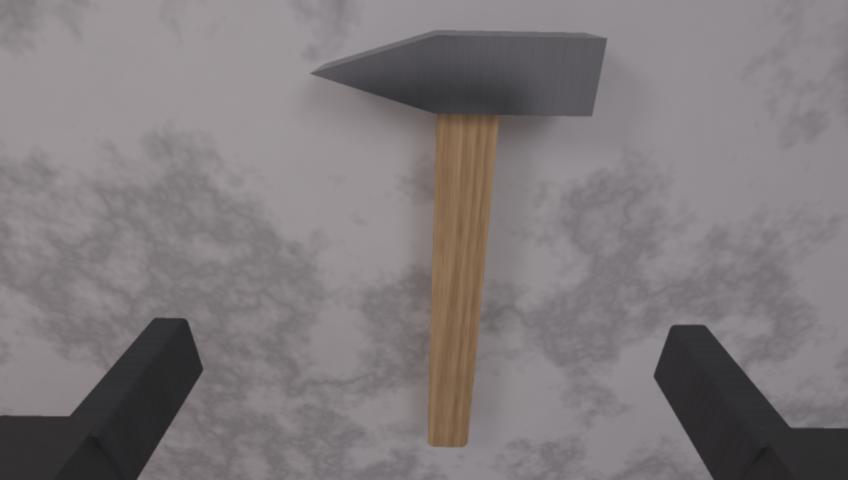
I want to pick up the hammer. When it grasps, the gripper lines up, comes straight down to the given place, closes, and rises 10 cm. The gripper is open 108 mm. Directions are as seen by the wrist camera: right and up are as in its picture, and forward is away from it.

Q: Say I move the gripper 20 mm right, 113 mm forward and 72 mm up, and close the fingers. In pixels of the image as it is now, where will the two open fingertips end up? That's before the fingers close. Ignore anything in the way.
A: (356, 142) and (576, 144)

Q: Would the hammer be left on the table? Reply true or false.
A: false

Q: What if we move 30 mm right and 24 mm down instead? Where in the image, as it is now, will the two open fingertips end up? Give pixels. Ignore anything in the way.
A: (326, 446) and (791, 453)

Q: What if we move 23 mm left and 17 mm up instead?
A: (100, 271) and (562, 277)

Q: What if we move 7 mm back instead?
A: (181, 352) and (676, 359)
